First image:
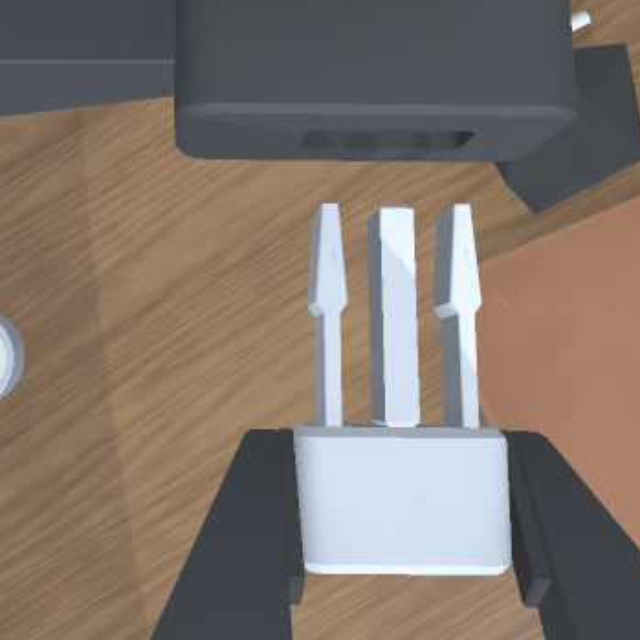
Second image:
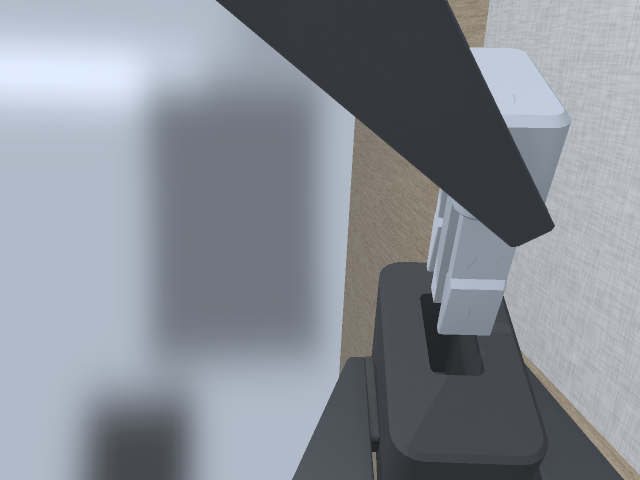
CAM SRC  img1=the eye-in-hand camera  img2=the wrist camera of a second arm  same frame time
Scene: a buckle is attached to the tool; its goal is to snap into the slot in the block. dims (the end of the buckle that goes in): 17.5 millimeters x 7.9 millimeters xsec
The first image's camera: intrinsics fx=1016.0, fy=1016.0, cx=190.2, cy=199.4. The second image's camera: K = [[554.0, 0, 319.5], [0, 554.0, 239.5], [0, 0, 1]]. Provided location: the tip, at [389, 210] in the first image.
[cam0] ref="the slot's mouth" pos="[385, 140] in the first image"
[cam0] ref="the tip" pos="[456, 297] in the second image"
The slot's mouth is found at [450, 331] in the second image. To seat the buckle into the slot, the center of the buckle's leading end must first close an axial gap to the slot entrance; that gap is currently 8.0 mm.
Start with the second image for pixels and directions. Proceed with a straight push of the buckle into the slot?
Yes. It's lined up and straight, so guide it straight in.
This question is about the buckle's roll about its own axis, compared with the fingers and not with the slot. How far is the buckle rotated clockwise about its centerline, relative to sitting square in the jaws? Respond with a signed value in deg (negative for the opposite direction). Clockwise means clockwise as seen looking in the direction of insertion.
0
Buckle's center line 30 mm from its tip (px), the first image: [396, 493]
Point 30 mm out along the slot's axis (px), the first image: [392, 415]
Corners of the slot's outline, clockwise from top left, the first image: [307, 129], [478, 131], [457, 150], [298, 148]
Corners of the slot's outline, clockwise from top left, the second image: [419, 293], [466, 294], [486, 376], [431, 374]
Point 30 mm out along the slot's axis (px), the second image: [483, 185]
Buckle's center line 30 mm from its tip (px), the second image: [493, 132]
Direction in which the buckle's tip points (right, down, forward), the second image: [0.00, 0.77, 0.63]
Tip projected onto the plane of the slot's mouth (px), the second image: [449, 330]
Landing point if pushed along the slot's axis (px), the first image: [387, 139]
